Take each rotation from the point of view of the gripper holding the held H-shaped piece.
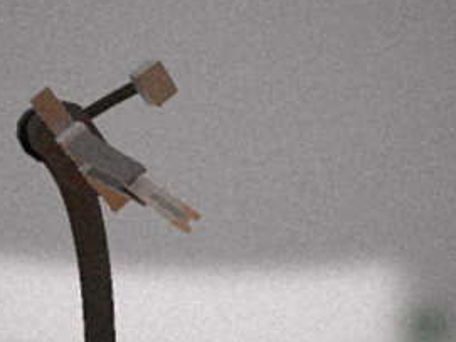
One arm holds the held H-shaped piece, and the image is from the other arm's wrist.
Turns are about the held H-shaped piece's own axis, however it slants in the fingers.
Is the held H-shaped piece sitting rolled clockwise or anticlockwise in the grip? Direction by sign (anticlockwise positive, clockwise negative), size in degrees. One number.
-18

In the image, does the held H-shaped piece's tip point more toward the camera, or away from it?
Toward
